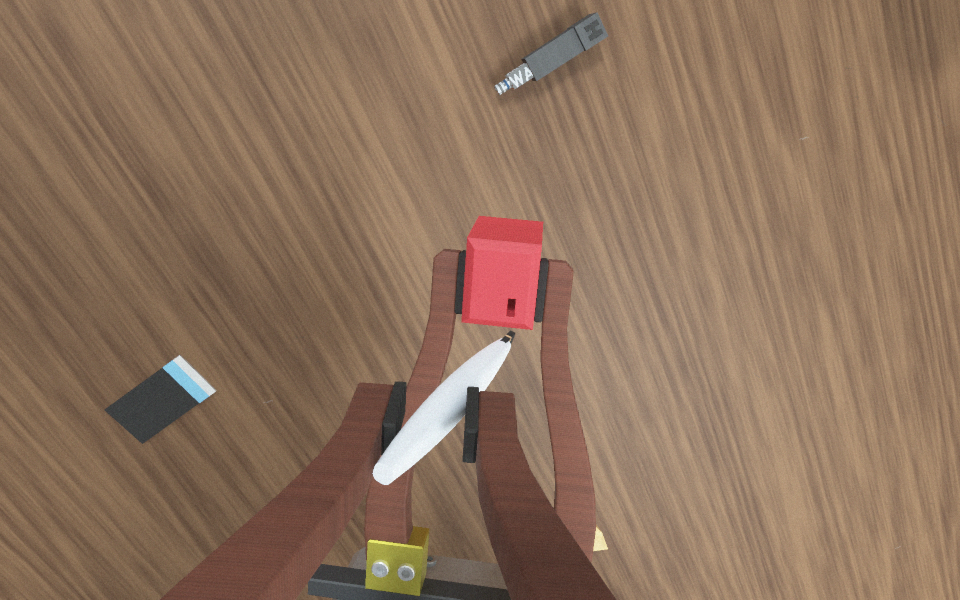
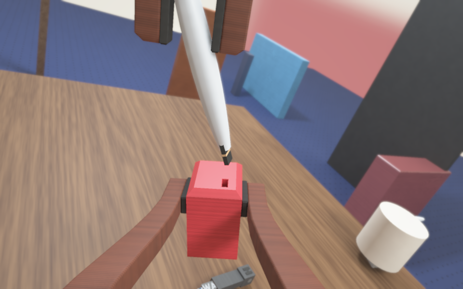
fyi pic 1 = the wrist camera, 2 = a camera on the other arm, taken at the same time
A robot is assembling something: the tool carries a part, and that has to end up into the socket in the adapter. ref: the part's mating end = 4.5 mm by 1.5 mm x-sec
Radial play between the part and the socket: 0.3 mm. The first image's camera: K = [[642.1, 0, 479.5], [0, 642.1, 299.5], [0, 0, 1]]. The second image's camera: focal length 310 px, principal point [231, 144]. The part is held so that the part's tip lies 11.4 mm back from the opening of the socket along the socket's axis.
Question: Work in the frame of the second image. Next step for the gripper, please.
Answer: Tilt the part's tail end 15° right, pivoting on its tip. Roll it 15° counterclockwise, as seen from its tail end. Shift the part 0.9 mm left and 4.2 mm away from the camera. Then slide it straight in.
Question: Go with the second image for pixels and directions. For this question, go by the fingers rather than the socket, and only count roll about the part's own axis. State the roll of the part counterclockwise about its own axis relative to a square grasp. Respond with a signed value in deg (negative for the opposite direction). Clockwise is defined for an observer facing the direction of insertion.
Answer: -15
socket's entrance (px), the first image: [510, 308]
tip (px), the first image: [510, 338]
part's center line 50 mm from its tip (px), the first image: [423, 430]
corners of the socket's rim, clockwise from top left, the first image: [507, 298], [515, 299], [513, 317], [506, 316]
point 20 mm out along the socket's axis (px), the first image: [505, 335]
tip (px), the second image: [228, 162]
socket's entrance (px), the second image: [224, 182]
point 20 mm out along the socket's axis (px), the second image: [227, 133]
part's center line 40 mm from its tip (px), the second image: [198, 42]
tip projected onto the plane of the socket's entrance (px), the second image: [227, 189]
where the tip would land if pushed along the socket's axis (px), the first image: [513, 322]
